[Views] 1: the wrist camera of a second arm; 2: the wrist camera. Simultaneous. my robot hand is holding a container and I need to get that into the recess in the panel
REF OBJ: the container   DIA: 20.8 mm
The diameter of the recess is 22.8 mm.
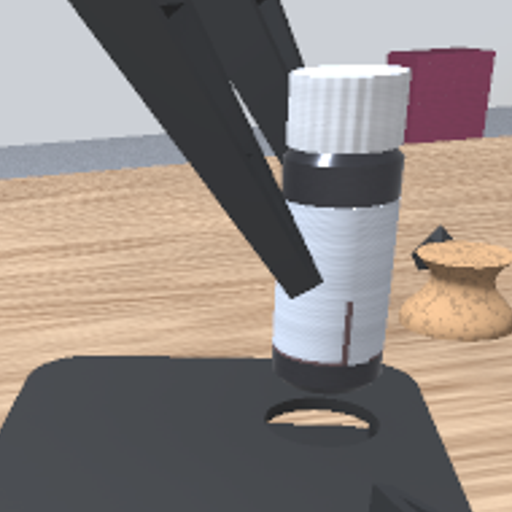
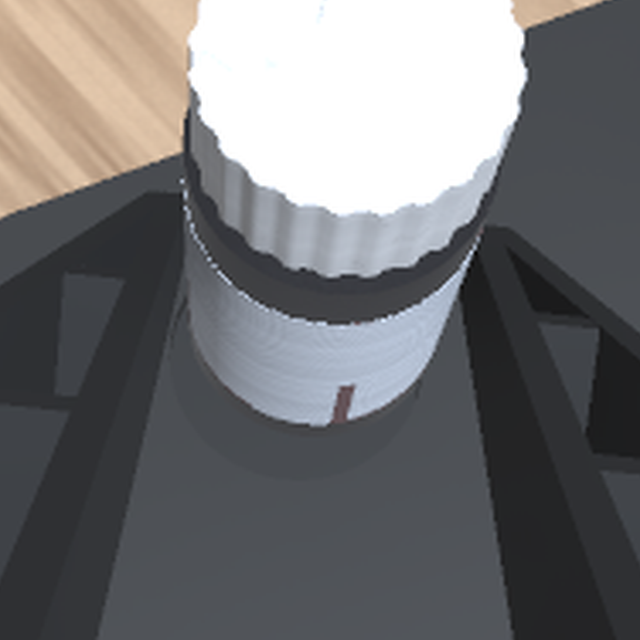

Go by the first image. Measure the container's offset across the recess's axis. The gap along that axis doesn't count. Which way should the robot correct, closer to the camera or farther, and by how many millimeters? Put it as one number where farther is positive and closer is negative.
+1 mm
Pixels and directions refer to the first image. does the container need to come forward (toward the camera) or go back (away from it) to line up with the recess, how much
back, 1 mm
